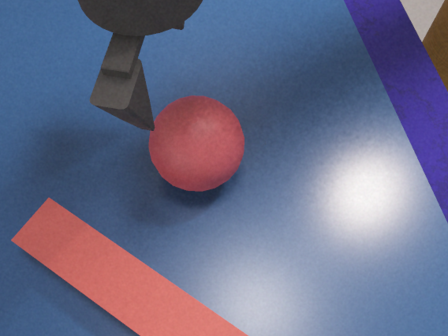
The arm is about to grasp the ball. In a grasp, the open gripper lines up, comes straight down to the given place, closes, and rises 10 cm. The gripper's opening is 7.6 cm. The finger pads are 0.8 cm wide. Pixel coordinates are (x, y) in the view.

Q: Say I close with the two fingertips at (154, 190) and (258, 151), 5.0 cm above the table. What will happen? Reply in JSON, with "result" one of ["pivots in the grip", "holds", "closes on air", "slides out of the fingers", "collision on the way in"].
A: {"result": "slides out of the fingers"}
